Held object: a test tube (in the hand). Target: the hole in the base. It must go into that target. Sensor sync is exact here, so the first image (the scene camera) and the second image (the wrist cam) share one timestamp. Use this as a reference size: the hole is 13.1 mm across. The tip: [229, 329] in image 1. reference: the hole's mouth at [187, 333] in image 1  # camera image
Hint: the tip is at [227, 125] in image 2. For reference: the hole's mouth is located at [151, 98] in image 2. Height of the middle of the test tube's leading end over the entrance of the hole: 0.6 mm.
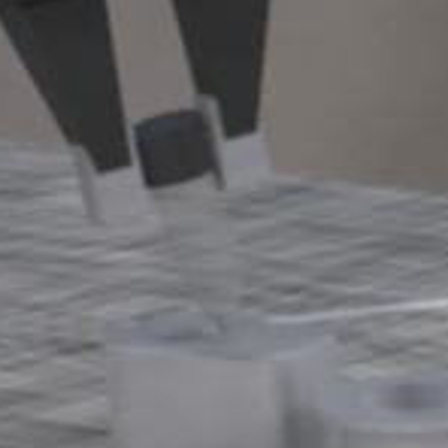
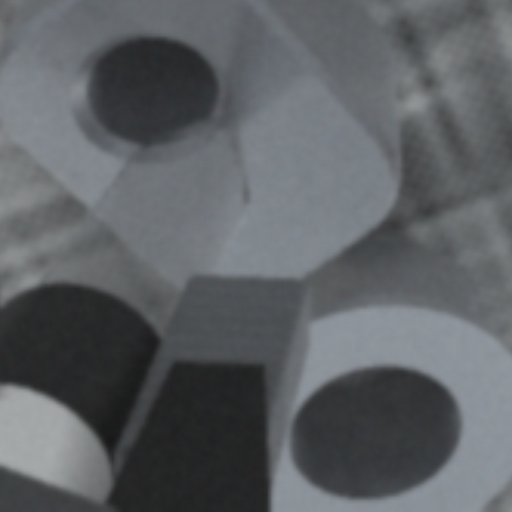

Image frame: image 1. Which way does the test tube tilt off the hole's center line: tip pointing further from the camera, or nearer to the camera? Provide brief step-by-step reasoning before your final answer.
If it were straight, the test tube would be seen about 77° from end-on
It's seen about 72° from end-on
Its tail end leans 77 - 72 = 5° nearer to the camera, so its tip points further from the camera
Answer: Further
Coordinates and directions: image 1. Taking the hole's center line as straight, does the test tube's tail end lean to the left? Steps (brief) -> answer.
Tip at [229, 329]
30 mm back along its center line: [185, 191]
If it were straight, that would be at [222, 181]
The difference has a component of 38.1 px to the left
At about 5.25 px/mm, that's 38.1 / 5.25 = 7.3 mm
Its tail end leans asin(7.3 / 30) = 14° that way, so its tip points to the right
Answer: Yes
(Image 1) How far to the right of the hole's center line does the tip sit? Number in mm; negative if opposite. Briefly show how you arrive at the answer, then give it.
Tip at [229, 329], hole at [187, 333]
Gap along the axis ≈ 0.6 mm
Pushed straight in, it lands at [229, 331]
Its miss has a component of 42.3 px to the right
Scale that way ≈ 5.19 px/mm
Offset = 42.3 / 5.19 = 8.2 mm
Answer: 8.2
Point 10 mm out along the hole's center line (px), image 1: [184, 284]
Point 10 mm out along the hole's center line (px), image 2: [137, 156]
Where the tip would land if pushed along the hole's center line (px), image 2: [227, 122]
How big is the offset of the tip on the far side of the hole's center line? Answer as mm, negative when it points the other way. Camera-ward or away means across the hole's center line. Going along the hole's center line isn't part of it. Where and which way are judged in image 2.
1.7
